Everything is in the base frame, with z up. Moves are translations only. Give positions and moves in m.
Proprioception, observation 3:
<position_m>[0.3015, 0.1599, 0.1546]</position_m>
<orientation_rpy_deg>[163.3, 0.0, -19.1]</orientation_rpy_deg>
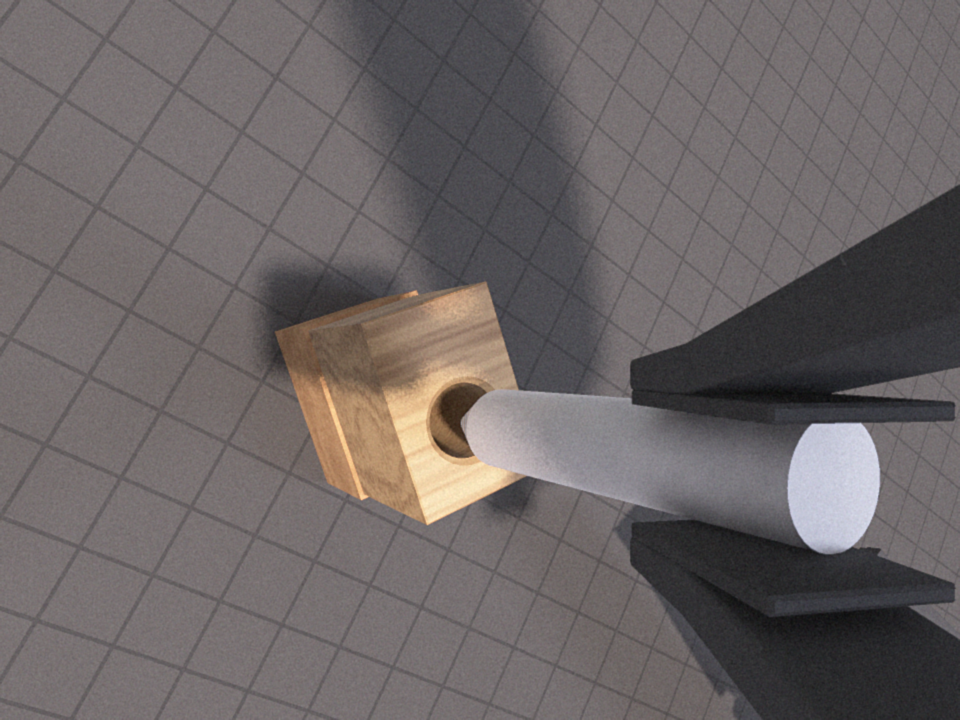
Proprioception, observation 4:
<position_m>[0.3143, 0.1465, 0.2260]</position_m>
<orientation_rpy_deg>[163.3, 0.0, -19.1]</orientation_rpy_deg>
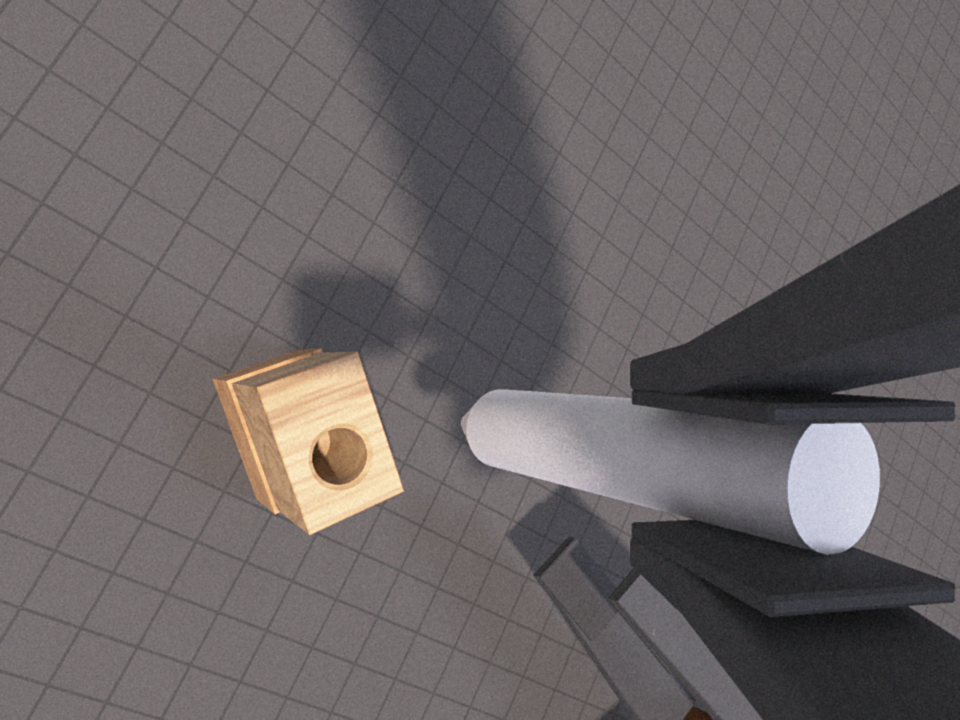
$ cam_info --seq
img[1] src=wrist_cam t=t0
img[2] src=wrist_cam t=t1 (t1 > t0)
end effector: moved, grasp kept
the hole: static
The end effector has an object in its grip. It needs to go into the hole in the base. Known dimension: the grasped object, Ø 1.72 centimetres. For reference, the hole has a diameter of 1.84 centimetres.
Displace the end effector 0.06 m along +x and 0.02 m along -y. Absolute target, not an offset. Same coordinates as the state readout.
[0.3743, 0.1265, 0.2260]

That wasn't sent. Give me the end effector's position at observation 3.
[0.3015, 0.1599, 0.1546]

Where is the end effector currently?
[0.3143, 0.1465, 0.2260]
